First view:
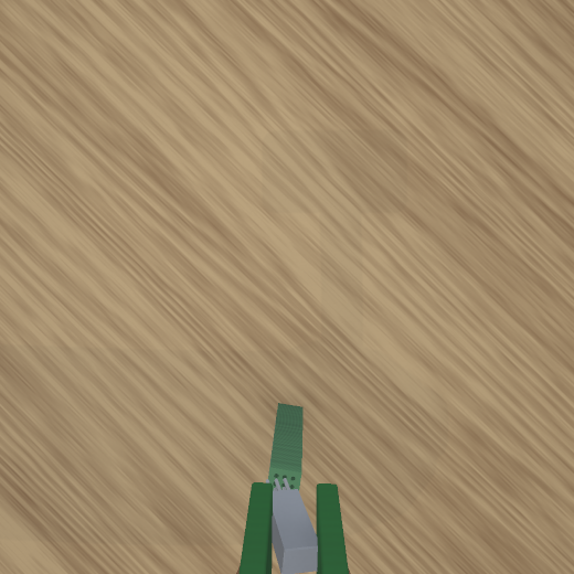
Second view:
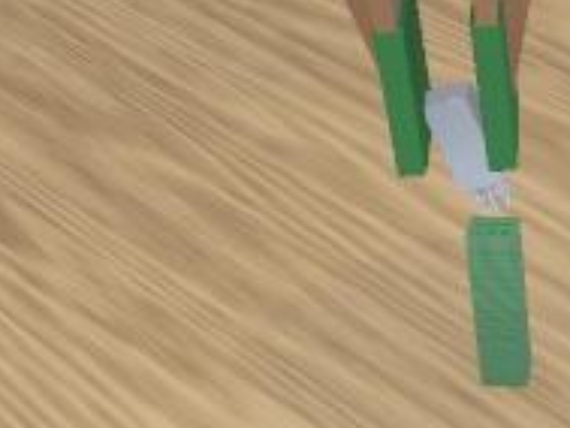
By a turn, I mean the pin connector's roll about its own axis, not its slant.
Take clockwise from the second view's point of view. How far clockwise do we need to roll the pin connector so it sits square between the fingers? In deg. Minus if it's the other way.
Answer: -6.1
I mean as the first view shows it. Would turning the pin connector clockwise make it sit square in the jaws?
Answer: no
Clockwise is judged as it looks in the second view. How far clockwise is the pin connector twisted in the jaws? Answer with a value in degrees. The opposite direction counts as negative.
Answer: 6.1
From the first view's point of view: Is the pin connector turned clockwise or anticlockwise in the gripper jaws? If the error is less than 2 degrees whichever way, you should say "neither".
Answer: clockwise
